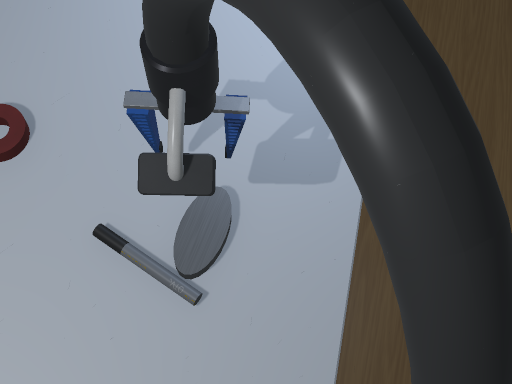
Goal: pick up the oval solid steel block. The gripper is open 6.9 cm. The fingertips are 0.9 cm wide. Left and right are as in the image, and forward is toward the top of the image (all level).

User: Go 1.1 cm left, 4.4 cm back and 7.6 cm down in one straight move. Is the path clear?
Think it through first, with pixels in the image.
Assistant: Path of the gripper's tip: [194, 153] to [187, 217]
Height above the table: 5.5 cm to -2.1 cm
After 4.6 cm, a finger hits the oval solid steel block at [222, 188].
Answer: No
